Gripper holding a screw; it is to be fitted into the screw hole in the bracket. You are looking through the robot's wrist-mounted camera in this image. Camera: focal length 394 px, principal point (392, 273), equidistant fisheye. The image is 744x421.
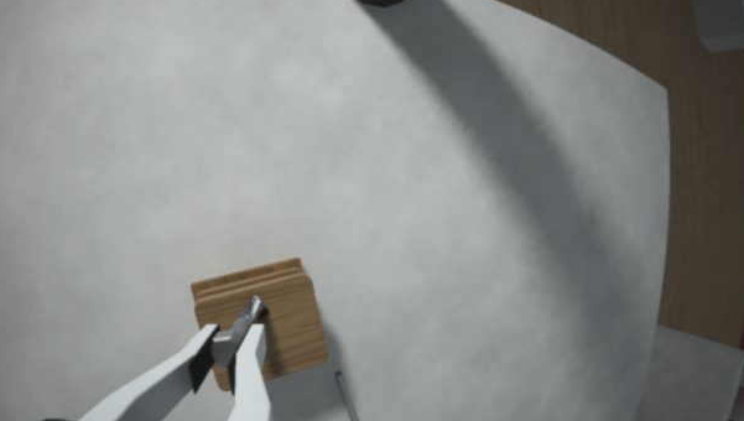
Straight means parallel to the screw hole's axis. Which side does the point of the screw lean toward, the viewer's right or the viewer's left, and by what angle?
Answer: The viewer's right, 19°
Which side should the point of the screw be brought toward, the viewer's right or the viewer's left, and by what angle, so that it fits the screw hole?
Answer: The viewer's left, 19°
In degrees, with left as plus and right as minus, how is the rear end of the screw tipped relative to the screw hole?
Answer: +19°
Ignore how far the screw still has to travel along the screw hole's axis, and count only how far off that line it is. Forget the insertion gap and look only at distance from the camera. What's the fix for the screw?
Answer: Move it away from the camera.
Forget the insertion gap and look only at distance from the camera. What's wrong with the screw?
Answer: Too close to the camera.
